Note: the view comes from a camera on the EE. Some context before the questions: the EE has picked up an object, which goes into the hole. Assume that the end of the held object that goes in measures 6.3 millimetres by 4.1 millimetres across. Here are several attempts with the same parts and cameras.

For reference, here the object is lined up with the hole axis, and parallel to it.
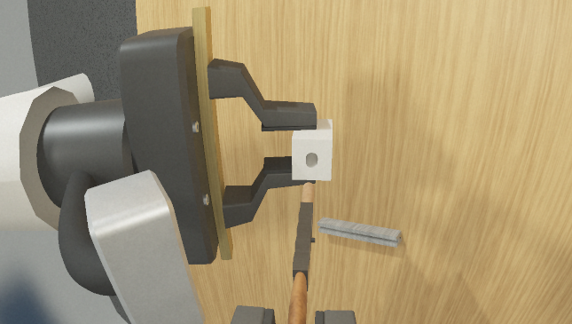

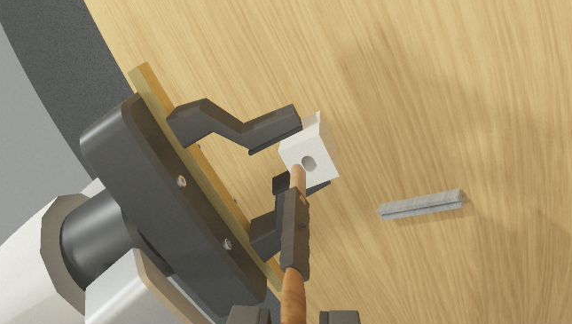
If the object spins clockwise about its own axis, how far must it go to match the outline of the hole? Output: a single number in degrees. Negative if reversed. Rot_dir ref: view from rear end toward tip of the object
+5
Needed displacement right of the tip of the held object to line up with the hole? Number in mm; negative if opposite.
+4
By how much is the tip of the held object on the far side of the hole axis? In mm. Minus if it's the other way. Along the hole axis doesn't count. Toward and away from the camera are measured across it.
-2
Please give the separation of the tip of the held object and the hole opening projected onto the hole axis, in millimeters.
10 mm

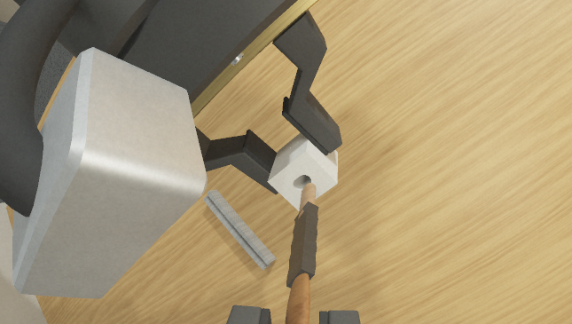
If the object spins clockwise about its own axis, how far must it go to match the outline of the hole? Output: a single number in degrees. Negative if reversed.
+16
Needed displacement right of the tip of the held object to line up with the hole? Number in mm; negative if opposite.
-3
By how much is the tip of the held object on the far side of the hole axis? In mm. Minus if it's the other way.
+2
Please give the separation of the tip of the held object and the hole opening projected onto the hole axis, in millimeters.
0 mm

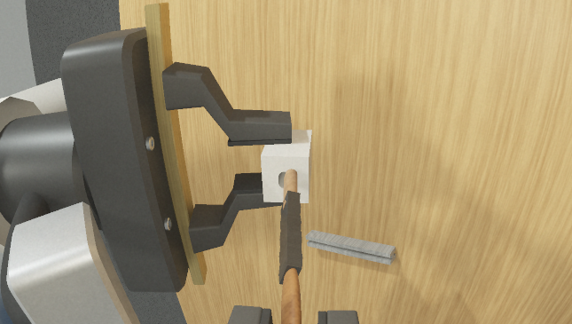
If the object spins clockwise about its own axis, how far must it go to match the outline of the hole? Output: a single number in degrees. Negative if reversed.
-18
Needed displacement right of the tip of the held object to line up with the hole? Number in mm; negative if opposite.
-2
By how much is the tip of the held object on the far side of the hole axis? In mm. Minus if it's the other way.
-3
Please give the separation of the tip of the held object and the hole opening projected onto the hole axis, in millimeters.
1 mm
